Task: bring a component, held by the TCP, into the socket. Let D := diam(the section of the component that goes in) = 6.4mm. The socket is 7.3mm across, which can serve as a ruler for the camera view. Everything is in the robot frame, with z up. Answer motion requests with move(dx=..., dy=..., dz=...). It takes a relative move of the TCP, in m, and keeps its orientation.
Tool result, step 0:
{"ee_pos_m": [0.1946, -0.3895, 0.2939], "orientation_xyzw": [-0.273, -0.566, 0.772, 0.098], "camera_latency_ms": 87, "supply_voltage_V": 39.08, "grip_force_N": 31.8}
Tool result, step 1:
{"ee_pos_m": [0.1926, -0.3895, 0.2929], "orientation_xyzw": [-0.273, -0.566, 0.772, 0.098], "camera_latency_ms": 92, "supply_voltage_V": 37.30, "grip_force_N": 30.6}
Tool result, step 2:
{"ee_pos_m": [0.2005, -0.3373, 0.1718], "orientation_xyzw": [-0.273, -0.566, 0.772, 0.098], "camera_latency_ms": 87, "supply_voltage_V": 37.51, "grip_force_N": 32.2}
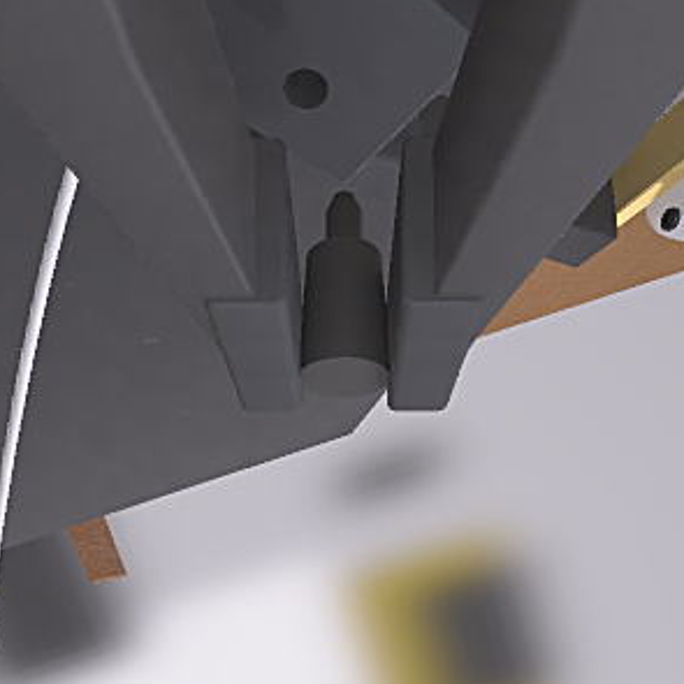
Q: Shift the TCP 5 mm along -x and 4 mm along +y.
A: move(dx=-0.0050, dy=0.0040, dz=0.0000)
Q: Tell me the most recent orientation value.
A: [-0.273, -0.566, 0.772, 0.098]
